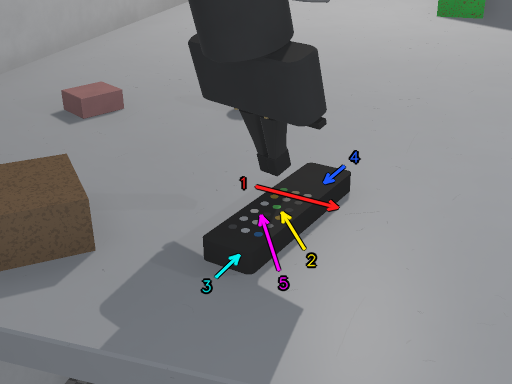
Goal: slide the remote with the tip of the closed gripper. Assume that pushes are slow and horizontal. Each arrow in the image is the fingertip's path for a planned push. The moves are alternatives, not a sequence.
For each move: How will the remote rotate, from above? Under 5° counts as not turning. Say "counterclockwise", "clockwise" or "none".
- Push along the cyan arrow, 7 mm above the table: none
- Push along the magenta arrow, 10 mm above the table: clockwise
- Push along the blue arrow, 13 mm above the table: none
